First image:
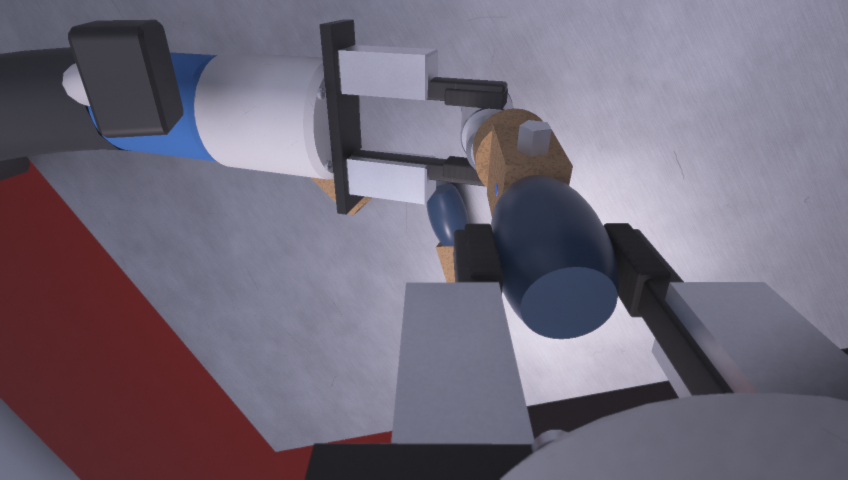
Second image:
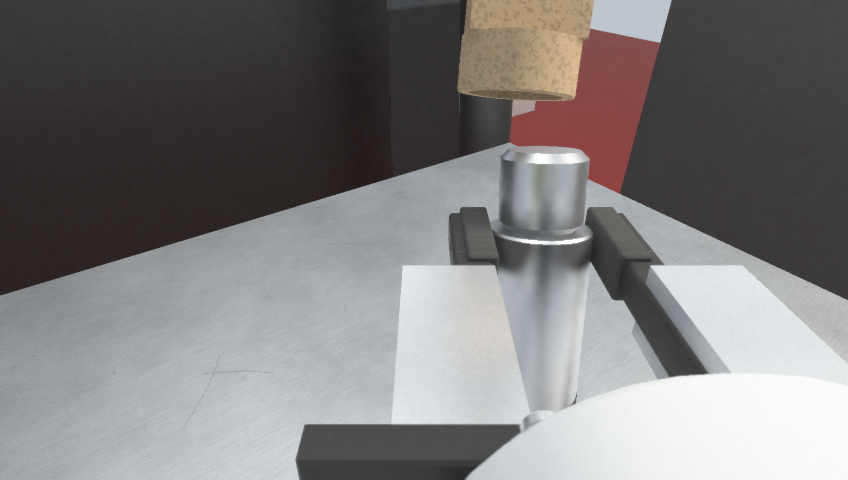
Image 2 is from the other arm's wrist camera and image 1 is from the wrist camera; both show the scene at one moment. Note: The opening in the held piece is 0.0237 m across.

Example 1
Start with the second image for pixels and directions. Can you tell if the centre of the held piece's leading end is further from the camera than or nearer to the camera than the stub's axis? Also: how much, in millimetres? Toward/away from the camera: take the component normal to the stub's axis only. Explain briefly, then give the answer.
The second image: leading end at [514, 95], stub at [544, 149]
The first image: leading end at [511, 146], stub at [492, 152]
Let g be the gap along the axis, d the offset away from the second image's camera, and s the offset to the right in the second image
s ≈ -8.2 mm
In the second image it looks 13.4 mm out along the axis: 0.99 g + 0.11 d = 13.4
In the first image it looks 7.2 mm across the axis (right is positive): 0.92 d - 0.39 s = 7.2
Solving: g = 13.1 mm, d = 4.4 mm
=> 4.4 mm further

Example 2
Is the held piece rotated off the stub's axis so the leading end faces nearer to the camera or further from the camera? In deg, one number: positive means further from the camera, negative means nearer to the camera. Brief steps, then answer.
If it were straight, the held piece would be seen about 90° from end-on
It's seen about 95° from end-on
Its rear end leans 95 - 90 = 5° further from the camera, so its leading end points nearer to the camera
=> -5

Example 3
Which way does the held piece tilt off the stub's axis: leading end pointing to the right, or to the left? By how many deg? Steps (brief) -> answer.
Leading end at [514, 95]
10 mm back along its center line: [519, 53]
If it were straight, that would be at [517, 53]
The difference has a component of 2.5 px to the right
At about 4.08 px/mm, that's 2.5 / 4.08 = 0.6 mm
Its rear end leans asin(0.6 / 10) = 3° that way, so its leading end points to the left
=> 3° left

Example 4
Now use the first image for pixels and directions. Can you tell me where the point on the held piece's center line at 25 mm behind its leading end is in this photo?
[521, 175]

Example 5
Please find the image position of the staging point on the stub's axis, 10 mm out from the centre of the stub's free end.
[493, 160]

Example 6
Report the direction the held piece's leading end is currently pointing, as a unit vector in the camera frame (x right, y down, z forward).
[0.01, -0.56, 0.83]

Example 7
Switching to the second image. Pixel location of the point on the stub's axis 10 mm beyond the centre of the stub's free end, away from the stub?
[547, 108]

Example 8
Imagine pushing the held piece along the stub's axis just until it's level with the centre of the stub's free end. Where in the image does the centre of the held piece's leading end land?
[512, 147]

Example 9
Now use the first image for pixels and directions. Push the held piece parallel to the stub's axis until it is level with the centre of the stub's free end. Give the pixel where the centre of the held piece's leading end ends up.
[508, 135]
